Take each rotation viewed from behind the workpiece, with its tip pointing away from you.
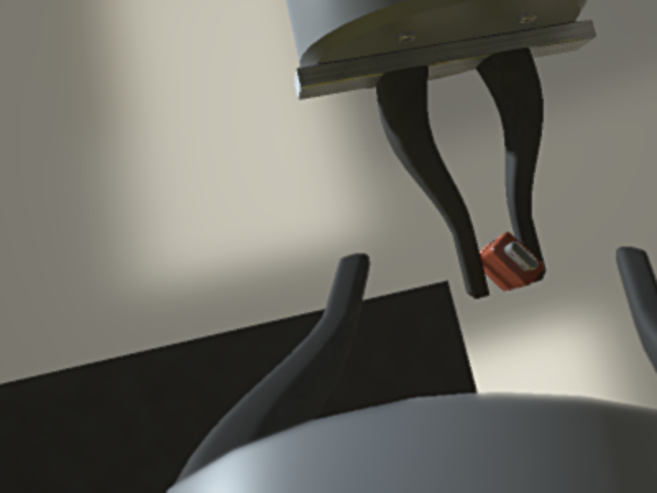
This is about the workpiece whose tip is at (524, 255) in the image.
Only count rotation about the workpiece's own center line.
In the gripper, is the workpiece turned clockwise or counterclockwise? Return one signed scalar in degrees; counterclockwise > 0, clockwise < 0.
-31
